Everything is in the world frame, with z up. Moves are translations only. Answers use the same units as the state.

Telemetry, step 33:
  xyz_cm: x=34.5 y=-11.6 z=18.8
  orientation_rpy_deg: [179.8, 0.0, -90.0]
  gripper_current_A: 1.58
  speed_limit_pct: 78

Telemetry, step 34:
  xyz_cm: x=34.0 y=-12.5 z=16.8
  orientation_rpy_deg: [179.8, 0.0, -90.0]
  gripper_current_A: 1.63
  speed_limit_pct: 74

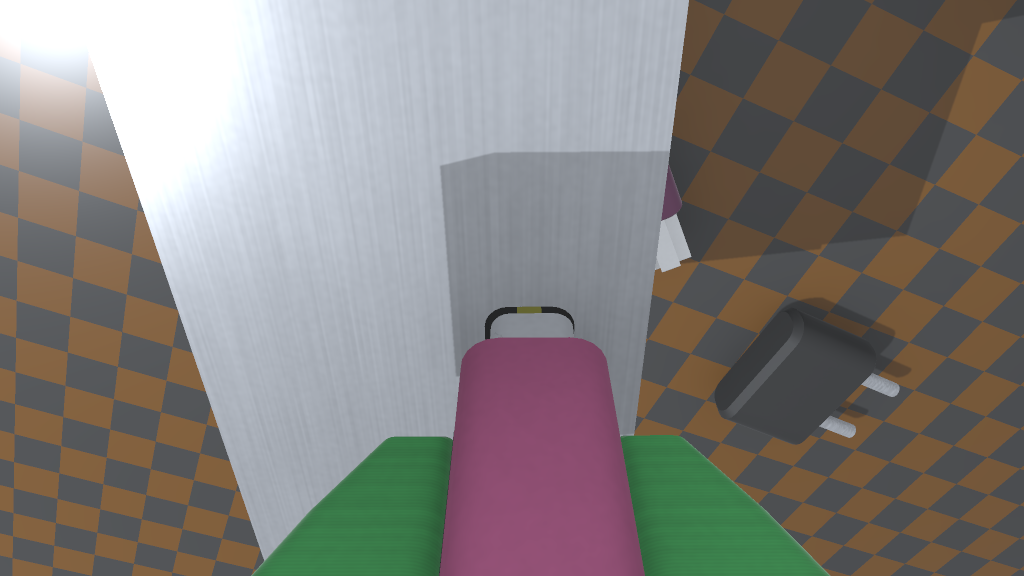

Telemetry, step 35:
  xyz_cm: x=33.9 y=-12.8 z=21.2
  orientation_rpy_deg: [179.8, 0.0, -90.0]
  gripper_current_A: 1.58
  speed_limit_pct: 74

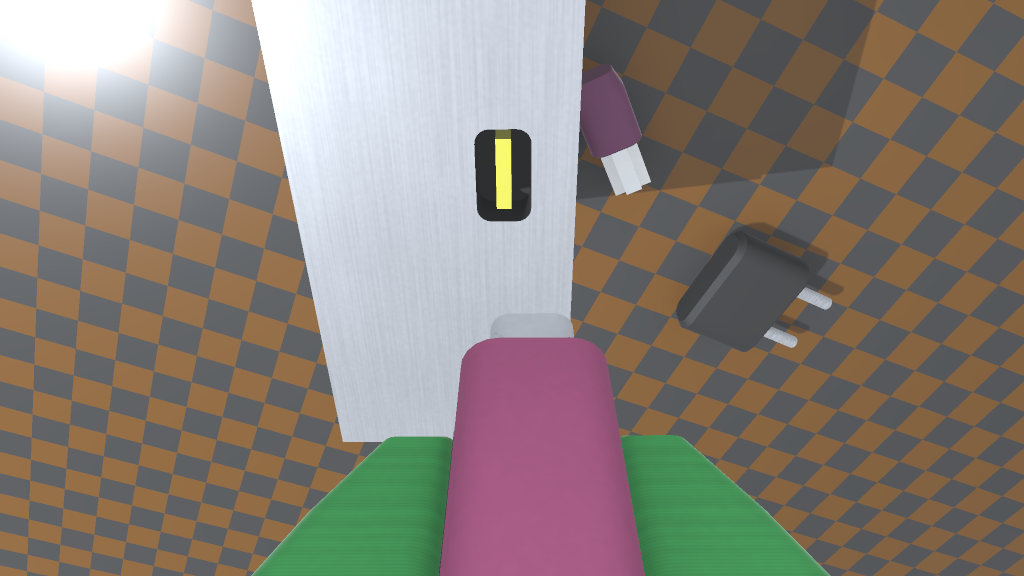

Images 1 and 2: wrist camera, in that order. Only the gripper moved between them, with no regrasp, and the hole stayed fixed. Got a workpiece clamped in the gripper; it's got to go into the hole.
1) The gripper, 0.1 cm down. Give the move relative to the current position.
x=0.0 y=0.0 z=-0.1
